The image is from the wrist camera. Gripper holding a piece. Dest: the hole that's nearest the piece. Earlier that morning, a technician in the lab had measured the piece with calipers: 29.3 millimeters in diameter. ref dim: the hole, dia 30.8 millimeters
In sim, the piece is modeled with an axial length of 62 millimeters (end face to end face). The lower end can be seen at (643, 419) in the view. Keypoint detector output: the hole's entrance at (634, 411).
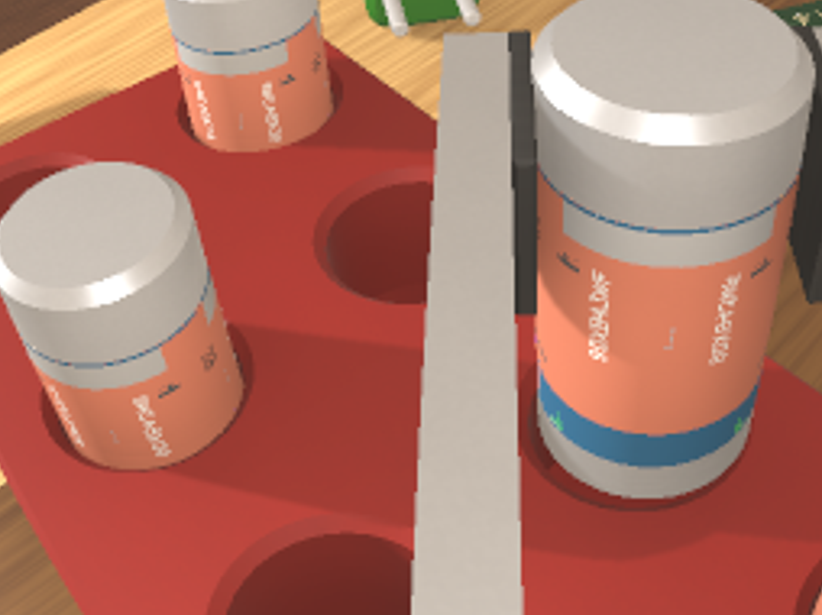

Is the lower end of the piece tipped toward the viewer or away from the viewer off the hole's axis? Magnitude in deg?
0°
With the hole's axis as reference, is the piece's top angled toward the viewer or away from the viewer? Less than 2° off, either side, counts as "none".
none
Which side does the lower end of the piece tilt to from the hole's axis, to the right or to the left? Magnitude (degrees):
0°
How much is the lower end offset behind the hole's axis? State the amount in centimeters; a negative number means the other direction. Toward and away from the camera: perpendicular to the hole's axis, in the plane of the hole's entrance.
-0.43
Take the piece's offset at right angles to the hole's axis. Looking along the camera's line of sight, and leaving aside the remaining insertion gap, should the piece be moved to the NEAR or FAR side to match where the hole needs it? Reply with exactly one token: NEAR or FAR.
FAR
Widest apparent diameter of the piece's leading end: 180 px
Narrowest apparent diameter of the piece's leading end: 141 px
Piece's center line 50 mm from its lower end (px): (668, 135)
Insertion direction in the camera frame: [0.02, 0.81, 0.58]
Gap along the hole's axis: 0.40 cm
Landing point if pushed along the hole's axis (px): (641, 436)
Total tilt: 0°
